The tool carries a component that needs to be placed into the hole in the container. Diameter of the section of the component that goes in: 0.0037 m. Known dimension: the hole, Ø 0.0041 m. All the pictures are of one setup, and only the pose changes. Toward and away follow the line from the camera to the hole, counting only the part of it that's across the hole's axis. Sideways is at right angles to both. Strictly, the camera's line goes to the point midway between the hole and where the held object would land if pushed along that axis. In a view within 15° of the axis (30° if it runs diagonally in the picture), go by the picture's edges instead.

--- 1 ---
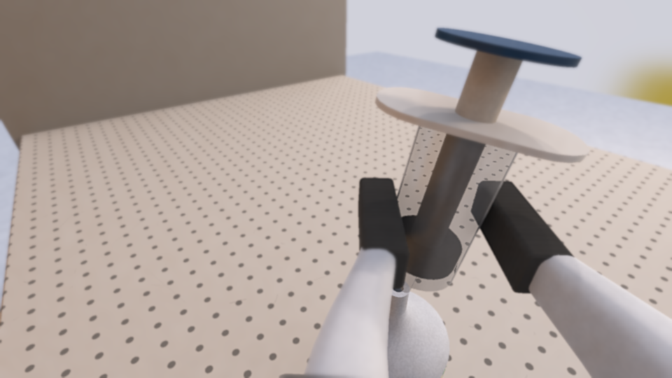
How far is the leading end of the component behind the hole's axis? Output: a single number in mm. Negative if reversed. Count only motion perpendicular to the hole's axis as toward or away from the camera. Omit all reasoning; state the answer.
-9.3
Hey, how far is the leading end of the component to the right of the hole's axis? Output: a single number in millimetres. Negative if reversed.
+2.4

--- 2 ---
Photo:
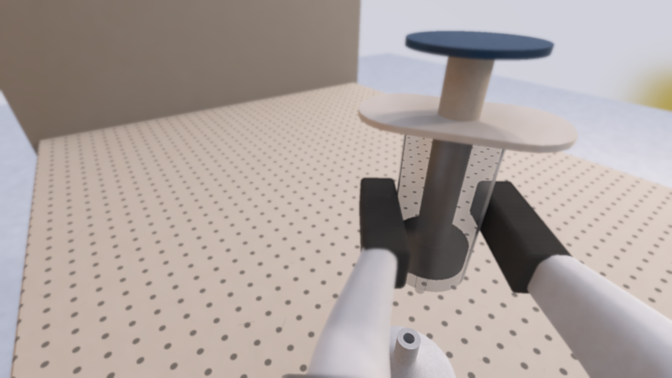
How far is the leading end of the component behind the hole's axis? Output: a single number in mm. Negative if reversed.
0.0
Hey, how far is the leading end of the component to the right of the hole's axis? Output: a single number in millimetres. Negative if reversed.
0.0
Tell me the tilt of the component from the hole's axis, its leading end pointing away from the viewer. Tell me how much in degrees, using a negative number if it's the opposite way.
0

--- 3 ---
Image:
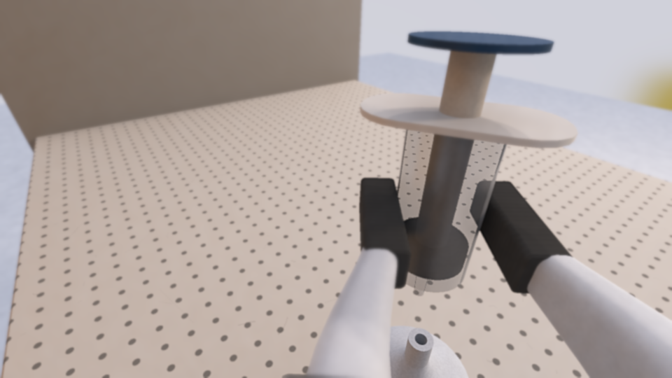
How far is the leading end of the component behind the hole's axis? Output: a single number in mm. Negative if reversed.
+2.2
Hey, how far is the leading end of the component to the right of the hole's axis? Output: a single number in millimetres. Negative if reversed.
-4.0
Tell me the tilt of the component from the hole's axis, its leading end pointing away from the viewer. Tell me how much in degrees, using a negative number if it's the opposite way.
-2

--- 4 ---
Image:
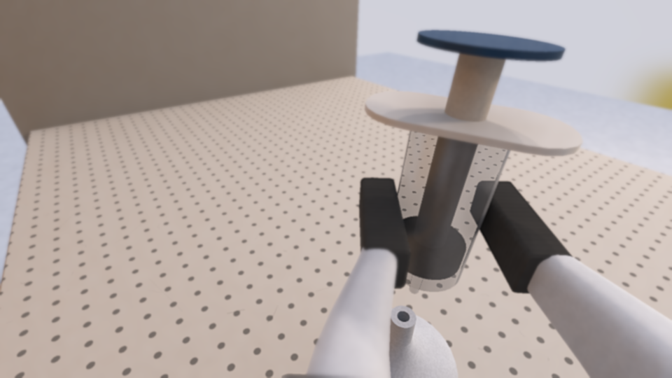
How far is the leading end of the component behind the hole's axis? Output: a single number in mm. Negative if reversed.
+2.7
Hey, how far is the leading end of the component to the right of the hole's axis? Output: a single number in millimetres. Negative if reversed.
+1.6
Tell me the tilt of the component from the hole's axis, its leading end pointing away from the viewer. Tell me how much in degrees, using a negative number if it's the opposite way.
-1

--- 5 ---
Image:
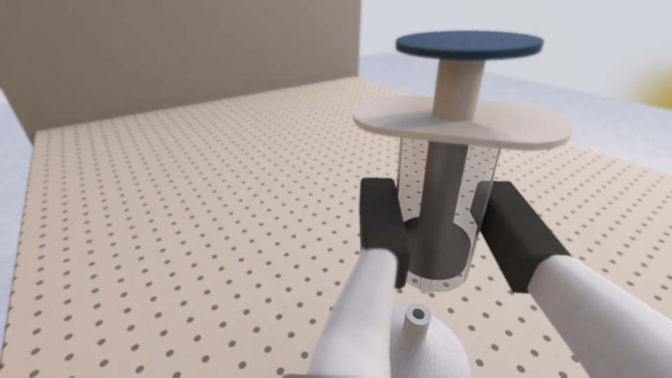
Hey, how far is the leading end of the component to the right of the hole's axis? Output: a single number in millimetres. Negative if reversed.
+0.1
